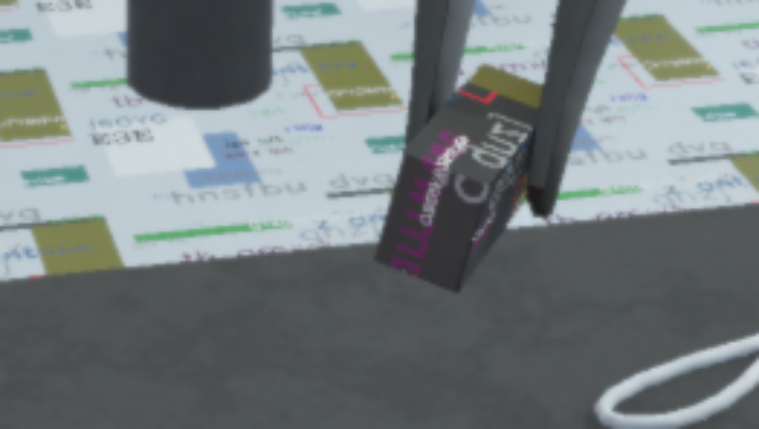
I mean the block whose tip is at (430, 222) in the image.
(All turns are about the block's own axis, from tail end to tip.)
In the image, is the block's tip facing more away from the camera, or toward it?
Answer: toward

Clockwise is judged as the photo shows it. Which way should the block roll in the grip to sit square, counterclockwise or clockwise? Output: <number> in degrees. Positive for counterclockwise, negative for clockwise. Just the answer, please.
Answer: 12

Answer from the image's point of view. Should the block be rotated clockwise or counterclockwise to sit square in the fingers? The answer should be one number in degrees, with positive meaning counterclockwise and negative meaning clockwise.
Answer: 12

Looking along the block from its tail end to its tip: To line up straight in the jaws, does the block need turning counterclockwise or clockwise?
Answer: clockwise

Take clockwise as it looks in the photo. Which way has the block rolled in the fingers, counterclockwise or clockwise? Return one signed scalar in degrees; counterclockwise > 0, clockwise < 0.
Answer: -12
